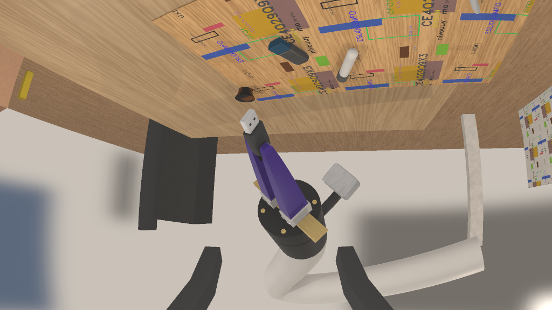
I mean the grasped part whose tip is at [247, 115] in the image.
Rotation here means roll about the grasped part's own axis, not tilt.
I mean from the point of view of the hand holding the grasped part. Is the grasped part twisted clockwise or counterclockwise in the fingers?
Clockwise

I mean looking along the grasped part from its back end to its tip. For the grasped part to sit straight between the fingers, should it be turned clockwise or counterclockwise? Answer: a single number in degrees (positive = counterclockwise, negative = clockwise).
19

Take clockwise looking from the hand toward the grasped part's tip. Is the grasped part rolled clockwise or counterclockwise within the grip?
Clockwise
